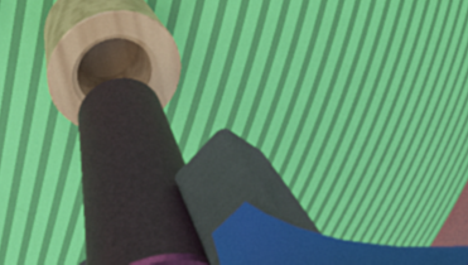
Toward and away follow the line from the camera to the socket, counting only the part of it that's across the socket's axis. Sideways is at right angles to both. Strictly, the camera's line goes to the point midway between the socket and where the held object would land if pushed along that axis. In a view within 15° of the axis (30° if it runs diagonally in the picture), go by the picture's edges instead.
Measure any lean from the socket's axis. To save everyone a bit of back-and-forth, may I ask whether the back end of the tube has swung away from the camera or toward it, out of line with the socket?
Toward

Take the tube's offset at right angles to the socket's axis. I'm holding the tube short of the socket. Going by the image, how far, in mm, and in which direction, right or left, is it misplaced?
2.3 mm, left

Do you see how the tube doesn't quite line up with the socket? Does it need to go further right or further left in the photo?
It needs to go further right.

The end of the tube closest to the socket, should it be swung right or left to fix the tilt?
It should be swung left.

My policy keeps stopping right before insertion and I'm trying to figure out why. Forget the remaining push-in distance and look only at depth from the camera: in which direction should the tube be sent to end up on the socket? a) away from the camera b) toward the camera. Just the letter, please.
a

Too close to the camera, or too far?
Too close.
